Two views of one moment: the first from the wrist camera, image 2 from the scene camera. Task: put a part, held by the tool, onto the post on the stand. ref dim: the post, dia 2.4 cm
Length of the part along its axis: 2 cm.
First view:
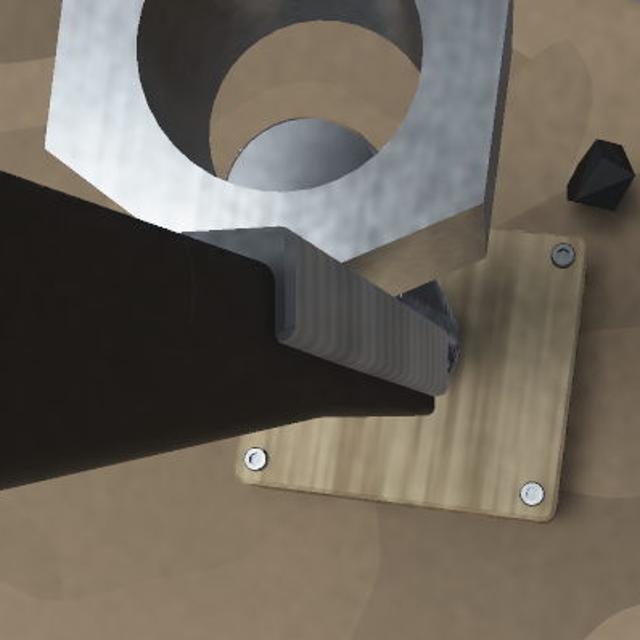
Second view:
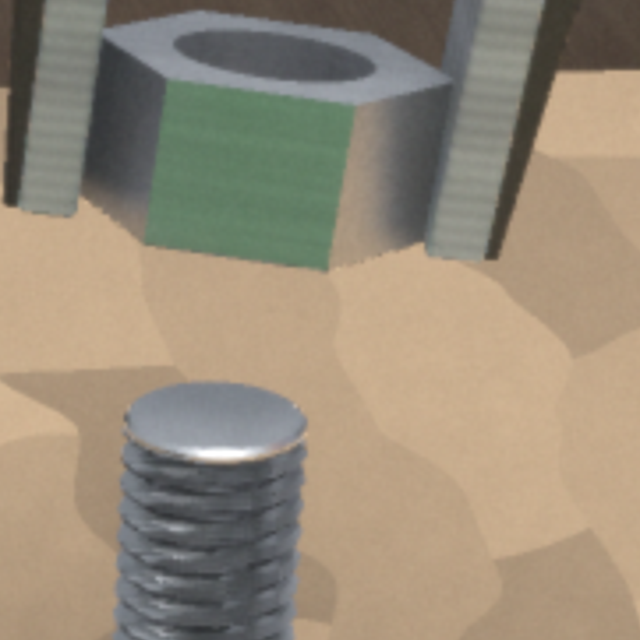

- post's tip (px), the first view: (303, 196)
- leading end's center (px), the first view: (323, 135)
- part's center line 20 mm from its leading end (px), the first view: (280, 50)
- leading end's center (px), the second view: (248, 217)
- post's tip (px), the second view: (215, 415)
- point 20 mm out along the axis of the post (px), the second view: (224, 265)
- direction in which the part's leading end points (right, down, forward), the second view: [-0.09, 0.88, 0.46]
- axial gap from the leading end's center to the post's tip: 23.0 mm
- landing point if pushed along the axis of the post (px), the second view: (237, 387)
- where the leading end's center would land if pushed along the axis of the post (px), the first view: (368, 216)
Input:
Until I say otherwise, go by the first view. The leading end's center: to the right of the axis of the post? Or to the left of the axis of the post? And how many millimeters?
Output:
right, 8.9 mm
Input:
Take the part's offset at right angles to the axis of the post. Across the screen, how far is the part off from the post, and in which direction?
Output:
8.9 mm to the right
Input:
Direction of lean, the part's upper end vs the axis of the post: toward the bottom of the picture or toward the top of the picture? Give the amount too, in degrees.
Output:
down, 6°
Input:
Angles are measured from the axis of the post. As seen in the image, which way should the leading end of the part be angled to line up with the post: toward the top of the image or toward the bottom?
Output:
bottom
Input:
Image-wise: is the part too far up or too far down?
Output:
Too far down
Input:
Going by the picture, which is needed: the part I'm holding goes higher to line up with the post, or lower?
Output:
higher
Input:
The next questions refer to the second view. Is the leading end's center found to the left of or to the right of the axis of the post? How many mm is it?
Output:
right, 2.6 mm
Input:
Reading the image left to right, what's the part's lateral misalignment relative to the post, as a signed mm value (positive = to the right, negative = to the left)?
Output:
+2.6 mm
